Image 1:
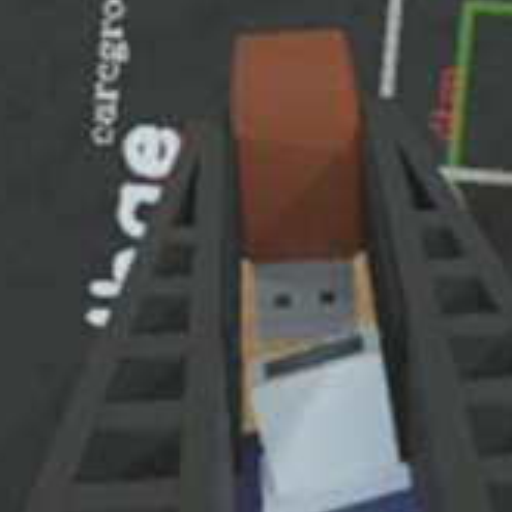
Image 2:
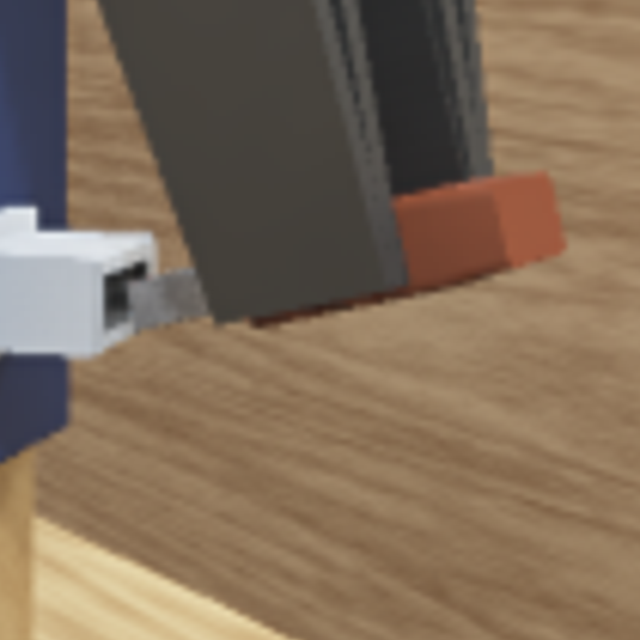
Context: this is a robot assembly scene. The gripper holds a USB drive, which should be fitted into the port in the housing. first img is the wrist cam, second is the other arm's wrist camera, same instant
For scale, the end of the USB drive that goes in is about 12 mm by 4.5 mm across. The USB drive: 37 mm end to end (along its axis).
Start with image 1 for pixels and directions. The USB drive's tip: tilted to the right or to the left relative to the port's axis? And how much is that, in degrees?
Left, 11 deg
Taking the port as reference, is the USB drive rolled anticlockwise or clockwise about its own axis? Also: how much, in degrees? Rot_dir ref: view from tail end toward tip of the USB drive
Clockwise, 2 deg
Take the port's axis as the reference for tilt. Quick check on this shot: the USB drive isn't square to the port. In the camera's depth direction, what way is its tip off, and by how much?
Away from the camera, 16°
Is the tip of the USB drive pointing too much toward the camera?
No
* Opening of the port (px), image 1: x=313, y=356
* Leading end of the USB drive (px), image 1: x=306, y=327
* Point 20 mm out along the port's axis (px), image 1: x=267, y=200
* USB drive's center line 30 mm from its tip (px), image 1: x=294, y=105
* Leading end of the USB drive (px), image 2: x=164, y=298
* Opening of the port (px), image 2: x=127, y=294
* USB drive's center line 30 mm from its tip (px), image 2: x=452, y=235
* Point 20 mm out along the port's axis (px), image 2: x=336, y=304
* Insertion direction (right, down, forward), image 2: [-0.95, -0.06, 0.30]
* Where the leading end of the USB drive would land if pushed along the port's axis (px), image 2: x=126, y=297
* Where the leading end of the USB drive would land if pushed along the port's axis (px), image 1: x=314, y=355
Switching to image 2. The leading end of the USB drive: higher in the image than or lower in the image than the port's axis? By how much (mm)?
Lower, 0.2 mm
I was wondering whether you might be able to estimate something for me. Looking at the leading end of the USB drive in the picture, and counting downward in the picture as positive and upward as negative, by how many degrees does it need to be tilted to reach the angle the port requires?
-13°
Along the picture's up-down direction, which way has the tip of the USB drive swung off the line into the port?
Downward
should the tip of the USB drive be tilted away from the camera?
no
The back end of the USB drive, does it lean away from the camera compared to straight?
No
